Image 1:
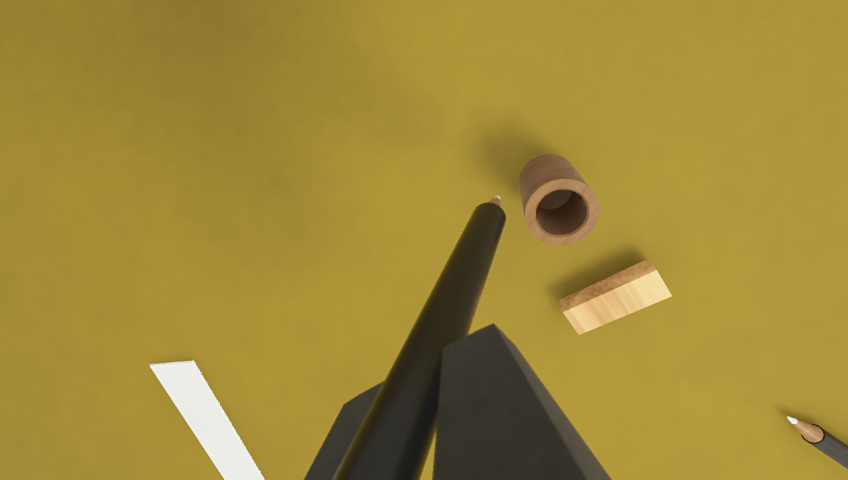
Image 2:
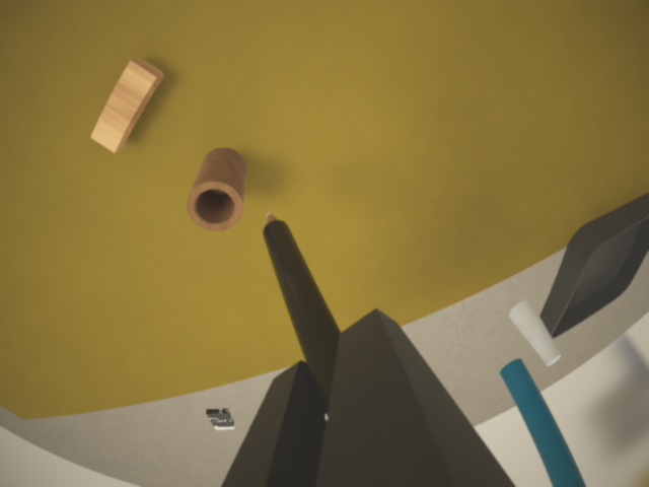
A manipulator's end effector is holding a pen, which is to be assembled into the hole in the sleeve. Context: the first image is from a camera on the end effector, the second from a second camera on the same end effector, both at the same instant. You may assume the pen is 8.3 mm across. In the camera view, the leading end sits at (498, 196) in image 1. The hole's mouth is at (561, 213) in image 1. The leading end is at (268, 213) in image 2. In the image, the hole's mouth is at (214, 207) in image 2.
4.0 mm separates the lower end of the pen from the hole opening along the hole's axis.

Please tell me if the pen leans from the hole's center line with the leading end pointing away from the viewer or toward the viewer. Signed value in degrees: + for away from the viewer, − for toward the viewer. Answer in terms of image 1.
-2
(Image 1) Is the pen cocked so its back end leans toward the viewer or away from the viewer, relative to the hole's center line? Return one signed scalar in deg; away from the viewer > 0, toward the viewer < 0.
2
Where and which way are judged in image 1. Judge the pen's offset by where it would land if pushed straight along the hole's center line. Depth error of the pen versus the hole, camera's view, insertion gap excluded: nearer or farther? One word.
nearer
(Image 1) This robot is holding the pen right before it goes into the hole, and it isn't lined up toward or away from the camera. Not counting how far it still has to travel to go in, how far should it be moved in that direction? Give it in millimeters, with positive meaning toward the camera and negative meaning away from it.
-11.2 mm
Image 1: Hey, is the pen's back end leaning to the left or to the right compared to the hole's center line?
Left
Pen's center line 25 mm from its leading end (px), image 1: (480, 238)
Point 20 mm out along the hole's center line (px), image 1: (574, 242)
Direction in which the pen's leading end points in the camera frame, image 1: [0.32, -0.47, 0.82]
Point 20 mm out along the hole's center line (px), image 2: (207, 242)
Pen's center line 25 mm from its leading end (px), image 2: (283, 251)
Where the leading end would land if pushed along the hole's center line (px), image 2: (268, 207)
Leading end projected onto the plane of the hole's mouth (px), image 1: (498, 192)
